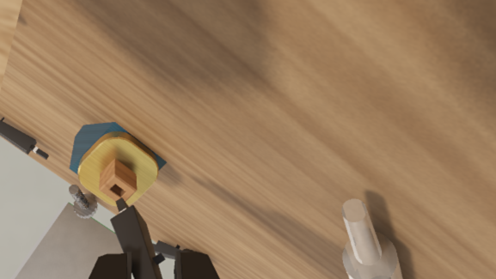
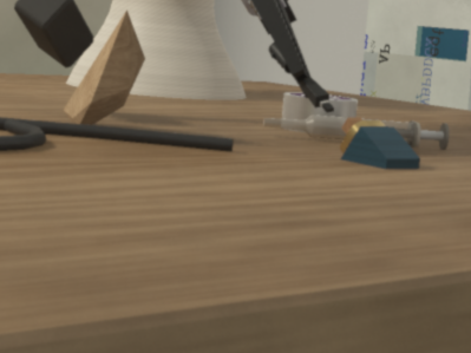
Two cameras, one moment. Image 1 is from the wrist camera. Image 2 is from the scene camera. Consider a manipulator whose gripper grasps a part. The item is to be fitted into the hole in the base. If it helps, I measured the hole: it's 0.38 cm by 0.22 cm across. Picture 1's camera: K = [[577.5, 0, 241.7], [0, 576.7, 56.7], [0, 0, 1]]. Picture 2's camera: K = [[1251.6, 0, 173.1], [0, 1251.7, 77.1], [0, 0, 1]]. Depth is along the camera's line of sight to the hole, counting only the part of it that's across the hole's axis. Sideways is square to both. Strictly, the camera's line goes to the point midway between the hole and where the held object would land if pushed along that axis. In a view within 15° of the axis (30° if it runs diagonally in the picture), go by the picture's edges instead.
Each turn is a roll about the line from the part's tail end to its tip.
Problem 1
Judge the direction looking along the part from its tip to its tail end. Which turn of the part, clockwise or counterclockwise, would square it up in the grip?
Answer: counterclockwise
